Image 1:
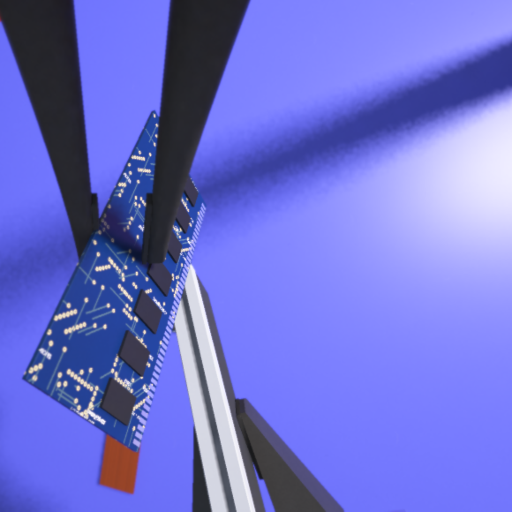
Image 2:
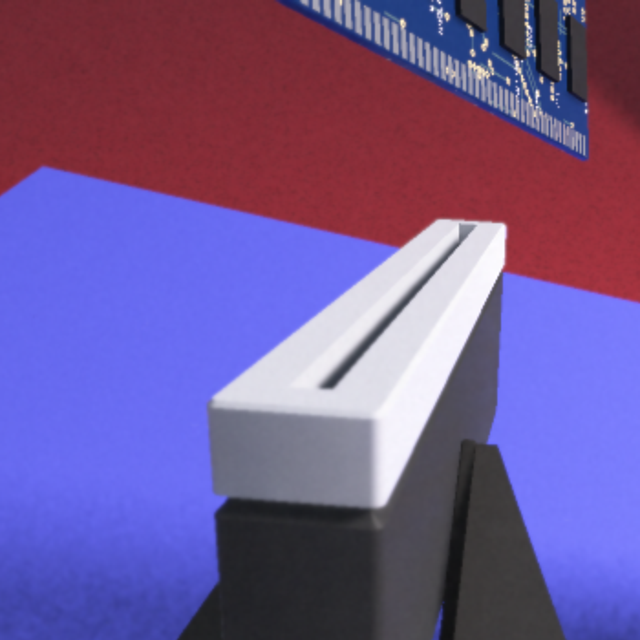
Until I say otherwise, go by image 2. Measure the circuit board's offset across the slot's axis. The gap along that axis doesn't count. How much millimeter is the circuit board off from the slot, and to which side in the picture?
4.9 mm to the right
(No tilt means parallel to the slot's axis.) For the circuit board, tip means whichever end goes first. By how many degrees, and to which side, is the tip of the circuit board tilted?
3.9° to the right
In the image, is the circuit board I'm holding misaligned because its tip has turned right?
Yes
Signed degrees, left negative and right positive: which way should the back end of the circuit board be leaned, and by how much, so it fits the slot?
+3.9°
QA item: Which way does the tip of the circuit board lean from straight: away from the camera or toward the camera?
The tip leans 15.6° toward the camera.
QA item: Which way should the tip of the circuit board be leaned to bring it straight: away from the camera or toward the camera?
The tip should be leaned 15.6° away from the camera.
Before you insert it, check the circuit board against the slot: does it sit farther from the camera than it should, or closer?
Farther
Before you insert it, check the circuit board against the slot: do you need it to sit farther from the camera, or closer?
Closer
